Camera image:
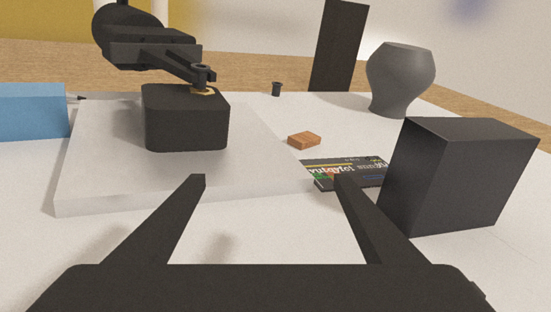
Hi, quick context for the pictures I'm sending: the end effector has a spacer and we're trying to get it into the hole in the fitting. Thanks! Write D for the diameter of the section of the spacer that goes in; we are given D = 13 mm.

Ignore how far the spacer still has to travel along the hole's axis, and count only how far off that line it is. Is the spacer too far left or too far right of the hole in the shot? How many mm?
Left, 3 mm
